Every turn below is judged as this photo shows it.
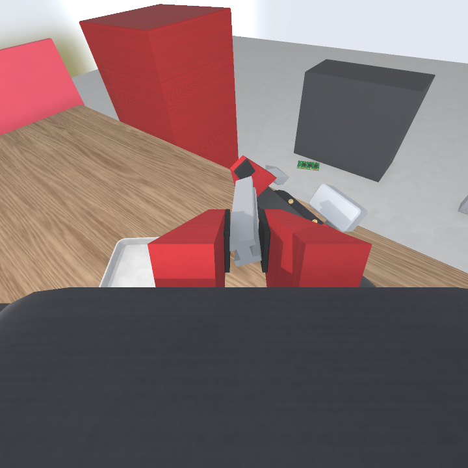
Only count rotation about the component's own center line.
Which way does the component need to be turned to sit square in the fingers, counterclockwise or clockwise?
clockwise
